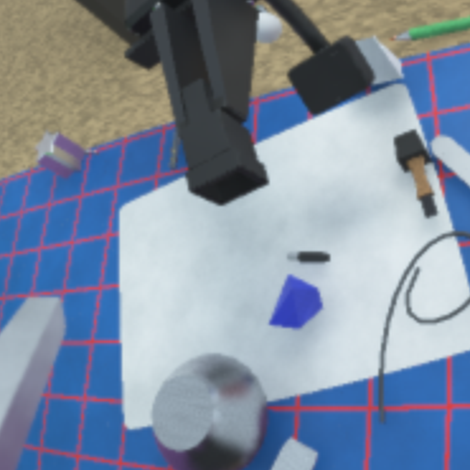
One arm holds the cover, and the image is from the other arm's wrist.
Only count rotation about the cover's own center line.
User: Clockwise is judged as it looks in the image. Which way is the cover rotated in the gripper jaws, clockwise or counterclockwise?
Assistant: Clockwise
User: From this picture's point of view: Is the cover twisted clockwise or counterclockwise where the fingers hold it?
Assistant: Clockwise
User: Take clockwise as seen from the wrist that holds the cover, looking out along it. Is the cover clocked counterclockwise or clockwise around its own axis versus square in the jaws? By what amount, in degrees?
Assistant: Counterclockwise, 12 degrees
